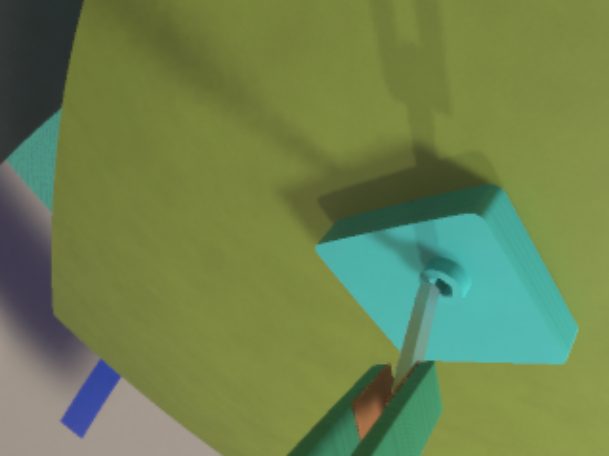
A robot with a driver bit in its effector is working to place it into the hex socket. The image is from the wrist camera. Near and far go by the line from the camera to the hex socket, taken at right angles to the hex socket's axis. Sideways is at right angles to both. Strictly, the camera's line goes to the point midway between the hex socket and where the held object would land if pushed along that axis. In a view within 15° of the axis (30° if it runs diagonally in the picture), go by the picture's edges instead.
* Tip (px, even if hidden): [428, 290]
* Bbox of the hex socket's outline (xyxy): [430, 279, 451, 295]
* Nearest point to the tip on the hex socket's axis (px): [436, 294]
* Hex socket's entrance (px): [440, 287]
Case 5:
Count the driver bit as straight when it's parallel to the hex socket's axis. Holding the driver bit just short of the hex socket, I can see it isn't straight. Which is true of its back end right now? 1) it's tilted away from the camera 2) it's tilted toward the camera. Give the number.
2
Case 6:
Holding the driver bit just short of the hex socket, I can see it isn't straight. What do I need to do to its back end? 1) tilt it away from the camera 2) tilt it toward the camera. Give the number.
1
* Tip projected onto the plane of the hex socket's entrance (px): [432, 284]
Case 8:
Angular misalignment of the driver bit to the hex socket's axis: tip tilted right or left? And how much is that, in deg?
11° left
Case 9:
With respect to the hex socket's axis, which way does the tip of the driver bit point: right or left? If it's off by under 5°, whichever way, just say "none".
Left
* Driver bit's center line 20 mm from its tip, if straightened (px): [401, 334]
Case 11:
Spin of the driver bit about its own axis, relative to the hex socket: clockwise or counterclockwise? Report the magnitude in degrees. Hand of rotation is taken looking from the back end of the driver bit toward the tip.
Hard to tell from this view: somewhere between 22° clockwise and 12° counterclockwise. I'd look again from closer, or from another side.
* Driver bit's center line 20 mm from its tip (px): [419, 327]
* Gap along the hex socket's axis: 3.0 mm
